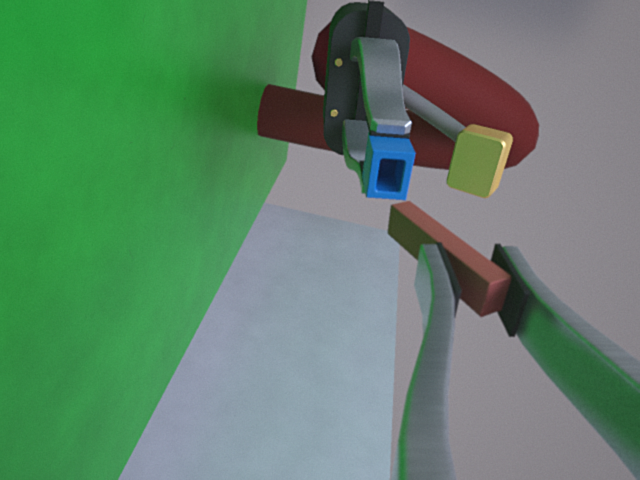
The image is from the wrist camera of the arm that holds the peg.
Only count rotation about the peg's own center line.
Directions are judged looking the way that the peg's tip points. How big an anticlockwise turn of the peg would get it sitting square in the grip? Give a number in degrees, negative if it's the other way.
0.1

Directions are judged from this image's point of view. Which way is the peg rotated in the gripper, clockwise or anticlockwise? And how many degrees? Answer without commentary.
0.1 degrees clockwise
